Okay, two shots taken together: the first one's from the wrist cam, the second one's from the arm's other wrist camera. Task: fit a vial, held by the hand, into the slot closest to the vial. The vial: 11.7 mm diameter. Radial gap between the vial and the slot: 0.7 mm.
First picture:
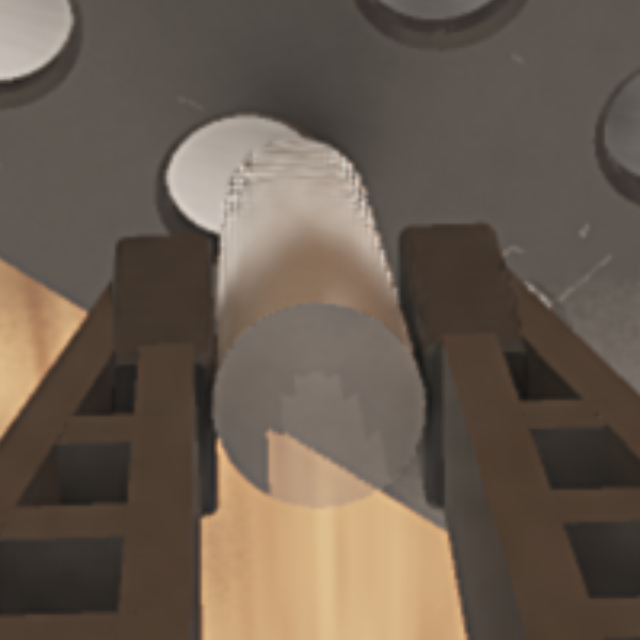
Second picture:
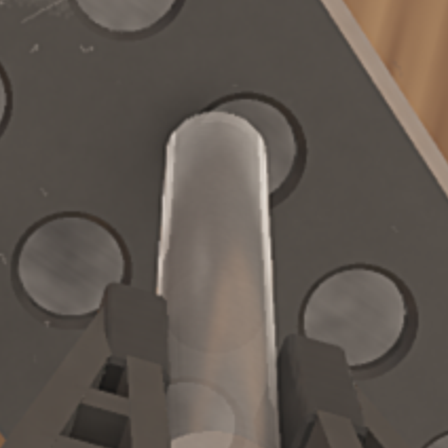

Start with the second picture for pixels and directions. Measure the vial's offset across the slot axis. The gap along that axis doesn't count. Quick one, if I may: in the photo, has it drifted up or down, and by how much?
Up, 1 mm
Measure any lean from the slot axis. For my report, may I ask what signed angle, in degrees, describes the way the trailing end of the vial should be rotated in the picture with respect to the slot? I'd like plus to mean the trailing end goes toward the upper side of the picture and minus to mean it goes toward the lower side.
+20°
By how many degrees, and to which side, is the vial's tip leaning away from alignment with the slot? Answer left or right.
5 degrees, right
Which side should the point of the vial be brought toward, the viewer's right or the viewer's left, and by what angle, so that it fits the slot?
The viewer's left, 5°
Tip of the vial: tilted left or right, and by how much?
Right by 5°
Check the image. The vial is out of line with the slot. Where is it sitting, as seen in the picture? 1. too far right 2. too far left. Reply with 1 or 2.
2
